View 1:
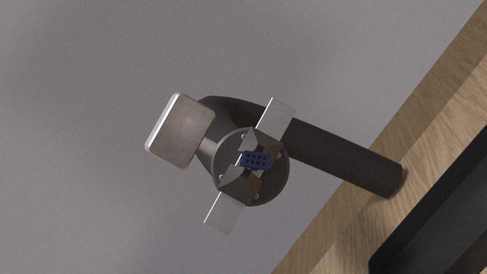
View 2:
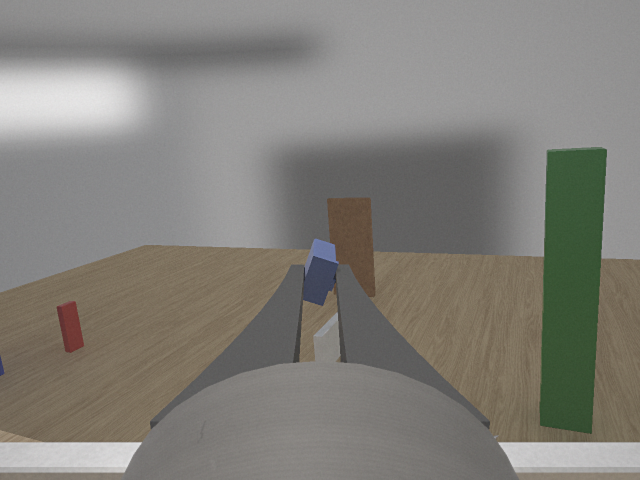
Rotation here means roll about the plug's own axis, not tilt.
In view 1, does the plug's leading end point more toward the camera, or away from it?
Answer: Toward
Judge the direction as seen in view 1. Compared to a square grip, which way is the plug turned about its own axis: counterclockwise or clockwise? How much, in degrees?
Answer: Counterclockwise, 19°
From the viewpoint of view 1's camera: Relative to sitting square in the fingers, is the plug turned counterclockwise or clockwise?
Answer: Counterclockwise
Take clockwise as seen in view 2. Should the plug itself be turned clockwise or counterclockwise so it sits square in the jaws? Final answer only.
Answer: Counterclockwise
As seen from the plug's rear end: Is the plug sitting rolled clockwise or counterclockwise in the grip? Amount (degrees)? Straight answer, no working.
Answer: Clockwise, 19°
